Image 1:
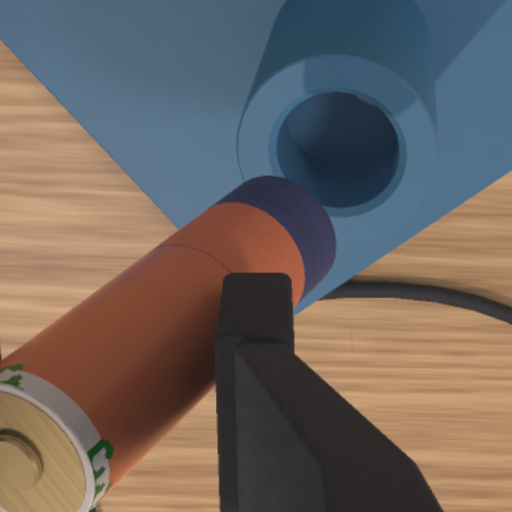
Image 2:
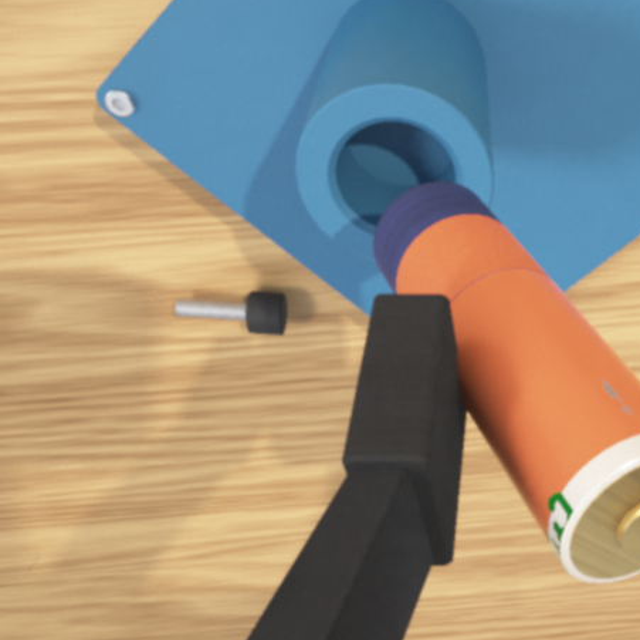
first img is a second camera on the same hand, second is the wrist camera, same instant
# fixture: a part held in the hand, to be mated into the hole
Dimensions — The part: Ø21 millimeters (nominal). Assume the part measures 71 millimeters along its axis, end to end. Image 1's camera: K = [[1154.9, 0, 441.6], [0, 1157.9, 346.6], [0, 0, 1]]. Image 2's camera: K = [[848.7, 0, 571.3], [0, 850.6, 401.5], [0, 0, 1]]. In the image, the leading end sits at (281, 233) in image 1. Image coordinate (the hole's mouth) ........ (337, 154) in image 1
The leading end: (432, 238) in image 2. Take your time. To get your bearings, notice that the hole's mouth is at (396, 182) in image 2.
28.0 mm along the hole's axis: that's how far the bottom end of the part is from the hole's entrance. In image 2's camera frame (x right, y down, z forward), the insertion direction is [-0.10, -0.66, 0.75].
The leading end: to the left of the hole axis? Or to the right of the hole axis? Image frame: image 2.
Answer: right

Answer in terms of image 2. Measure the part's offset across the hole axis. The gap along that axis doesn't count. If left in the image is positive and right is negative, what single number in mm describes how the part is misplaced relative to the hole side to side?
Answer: -7.3 mm

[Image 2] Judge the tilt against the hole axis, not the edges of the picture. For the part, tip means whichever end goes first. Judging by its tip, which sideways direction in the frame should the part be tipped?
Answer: Right

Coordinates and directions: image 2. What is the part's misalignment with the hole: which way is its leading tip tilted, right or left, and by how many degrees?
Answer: Left, 21 degrees

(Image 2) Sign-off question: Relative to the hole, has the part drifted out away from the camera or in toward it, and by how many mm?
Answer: In toward the camera, 4.7 mm

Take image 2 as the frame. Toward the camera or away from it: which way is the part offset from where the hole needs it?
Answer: Toward
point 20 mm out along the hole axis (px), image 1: (331, 198)
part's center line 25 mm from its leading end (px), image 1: (206, 297)
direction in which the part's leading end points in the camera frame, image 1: [0.34, -0.47, 0.82]
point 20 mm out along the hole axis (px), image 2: (390, 233)
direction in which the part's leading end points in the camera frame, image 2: [-0.46, -0.59, 0.66]
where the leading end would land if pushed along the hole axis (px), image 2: (435, 164)
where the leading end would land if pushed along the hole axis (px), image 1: (295, 168)
